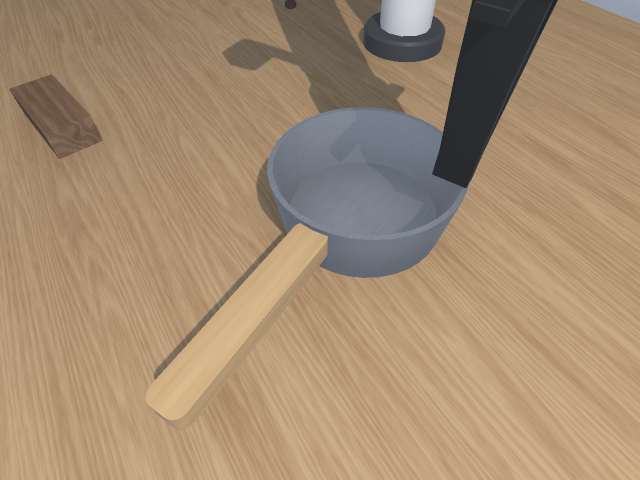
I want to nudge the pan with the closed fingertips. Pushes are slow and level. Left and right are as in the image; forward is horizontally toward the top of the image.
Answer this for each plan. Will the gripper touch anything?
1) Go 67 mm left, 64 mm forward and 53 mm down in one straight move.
Yes.
